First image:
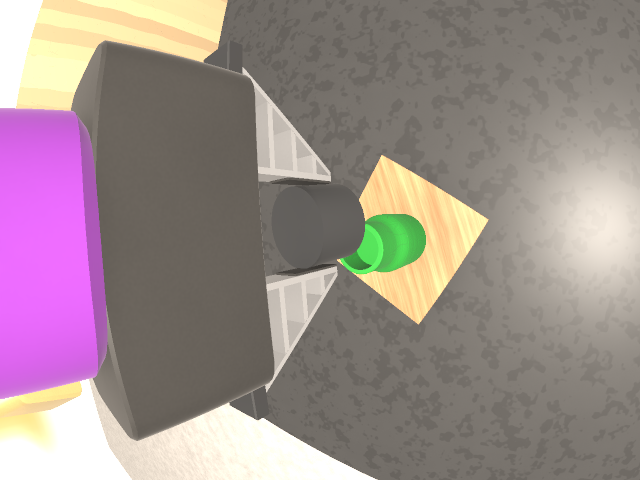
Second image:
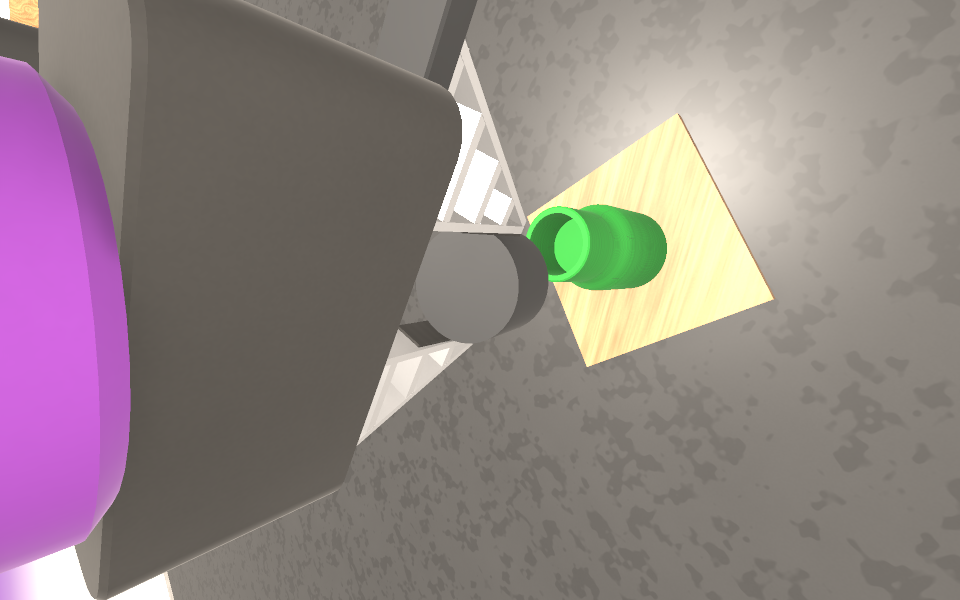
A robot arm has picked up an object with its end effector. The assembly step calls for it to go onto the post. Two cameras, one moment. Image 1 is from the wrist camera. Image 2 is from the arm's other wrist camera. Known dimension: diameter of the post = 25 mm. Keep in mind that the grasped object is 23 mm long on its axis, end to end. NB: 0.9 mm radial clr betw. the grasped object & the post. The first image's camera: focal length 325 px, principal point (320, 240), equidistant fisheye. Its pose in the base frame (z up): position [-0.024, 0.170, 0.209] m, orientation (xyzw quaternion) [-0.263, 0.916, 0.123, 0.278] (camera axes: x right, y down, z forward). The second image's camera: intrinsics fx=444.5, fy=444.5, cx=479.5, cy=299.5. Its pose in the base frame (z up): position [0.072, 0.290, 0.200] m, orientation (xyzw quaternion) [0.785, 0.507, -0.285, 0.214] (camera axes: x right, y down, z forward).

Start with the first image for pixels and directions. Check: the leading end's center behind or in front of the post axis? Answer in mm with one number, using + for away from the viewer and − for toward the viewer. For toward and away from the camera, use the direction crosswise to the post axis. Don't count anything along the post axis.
-2
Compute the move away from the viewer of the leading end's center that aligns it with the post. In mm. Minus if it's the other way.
+2
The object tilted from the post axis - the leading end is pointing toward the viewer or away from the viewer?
Toward
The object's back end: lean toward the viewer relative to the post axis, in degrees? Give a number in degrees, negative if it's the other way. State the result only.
-13
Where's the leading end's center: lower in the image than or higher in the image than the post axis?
Higher
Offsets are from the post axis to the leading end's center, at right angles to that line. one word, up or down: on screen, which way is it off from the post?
up
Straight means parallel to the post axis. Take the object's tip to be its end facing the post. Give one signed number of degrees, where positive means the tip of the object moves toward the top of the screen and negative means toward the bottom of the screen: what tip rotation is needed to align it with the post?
-3
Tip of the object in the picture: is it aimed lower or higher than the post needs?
higher
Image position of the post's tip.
(358, 248)
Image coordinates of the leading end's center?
(336, 220)
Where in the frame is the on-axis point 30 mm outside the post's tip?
(323, 256)
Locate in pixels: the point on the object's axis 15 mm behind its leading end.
(310, 225)
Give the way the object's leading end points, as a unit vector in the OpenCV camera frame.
[0.73, -0.16, 0.66]
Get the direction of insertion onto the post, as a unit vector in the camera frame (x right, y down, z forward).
[0.57, -0.08, 0.82]
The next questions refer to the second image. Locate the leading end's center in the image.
(500, 280)
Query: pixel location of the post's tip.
(555, 244)
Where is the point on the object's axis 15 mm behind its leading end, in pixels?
(477, 283)
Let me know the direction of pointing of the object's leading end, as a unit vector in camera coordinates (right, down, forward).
[0.47, -0.10, 0.88]
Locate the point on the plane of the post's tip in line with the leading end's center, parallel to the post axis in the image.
(536, 279)
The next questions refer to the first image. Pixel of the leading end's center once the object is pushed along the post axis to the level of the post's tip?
(358, 219)
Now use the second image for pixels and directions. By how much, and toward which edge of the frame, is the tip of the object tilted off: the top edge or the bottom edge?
2° toward the top edge
